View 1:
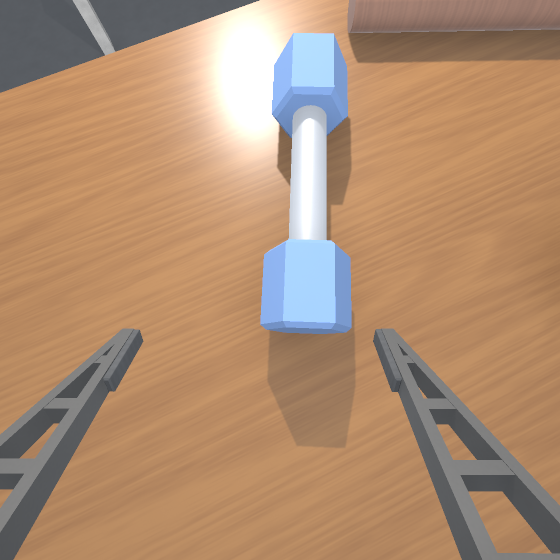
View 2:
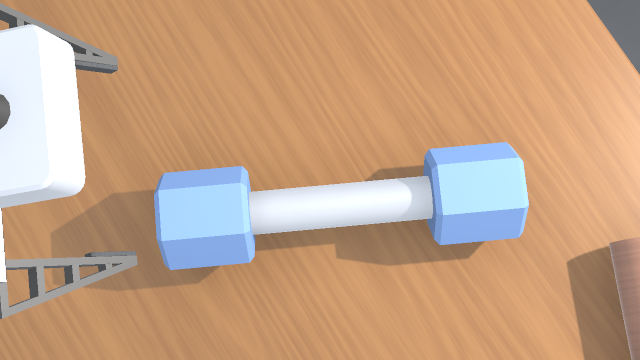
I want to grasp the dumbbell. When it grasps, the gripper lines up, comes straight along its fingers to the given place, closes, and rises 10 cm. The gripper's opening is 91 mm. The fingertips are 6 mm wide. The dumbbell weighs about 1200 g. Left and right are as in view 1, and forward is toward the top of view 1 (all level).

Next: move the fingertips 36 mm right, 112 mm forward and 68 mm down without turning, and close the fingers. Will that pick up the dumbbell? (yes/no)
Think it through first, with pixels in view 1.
Open fingertips: [255, 178] and [385, 177]
Their height above the table: 18 mm
Way in: clear.
The fingers overlap it by 28 mm from their tips.
Width at the pads: 23 mm
Once gripped, the pads press on it head-on.
Weight: about 1200 g
Center of mass: [308, 181]
The pads can hold that.
Answer: yes
